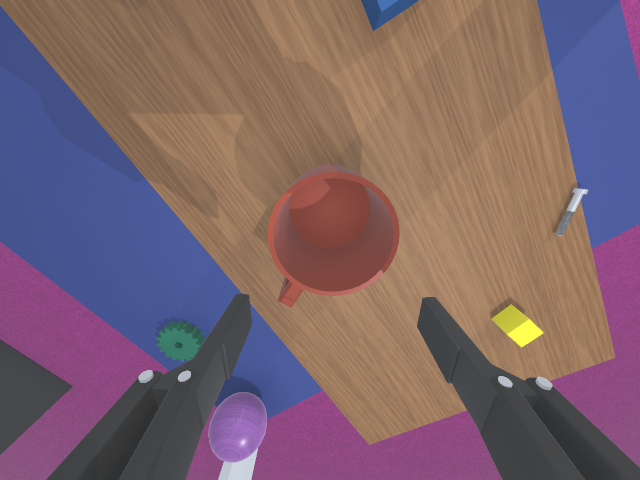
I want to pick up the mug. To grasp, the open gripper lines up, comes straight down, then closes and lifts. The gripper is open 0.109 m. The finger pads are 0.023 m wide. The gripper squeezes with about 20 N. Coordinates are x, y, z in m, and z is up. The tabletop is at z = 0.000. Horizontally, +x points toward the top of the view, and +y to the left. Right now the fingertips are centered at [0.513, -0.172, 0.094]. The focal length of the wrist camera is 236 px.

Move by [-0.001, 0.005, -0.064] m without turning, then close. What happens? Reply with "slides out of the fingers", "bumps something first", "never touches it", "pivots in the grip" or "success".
success

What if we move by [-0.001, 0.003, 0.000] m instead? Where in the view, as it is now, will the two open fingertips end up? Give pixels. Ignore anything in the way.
[246, 310] and [414, 313]

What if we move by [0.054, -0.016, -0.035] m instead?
[280, 214] and [435, 216]
